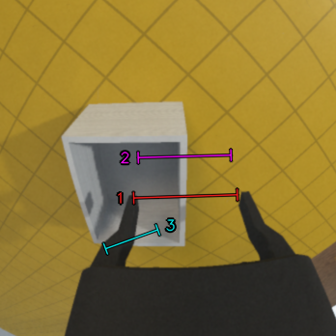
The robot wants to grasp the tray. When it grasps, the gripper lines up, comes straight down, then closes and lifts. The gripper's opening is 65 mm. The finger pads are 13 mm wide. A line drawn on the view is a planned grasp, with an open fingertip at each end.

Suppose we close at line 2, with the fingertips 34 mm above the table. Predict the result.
It's held firmly, and lifts cleanly.
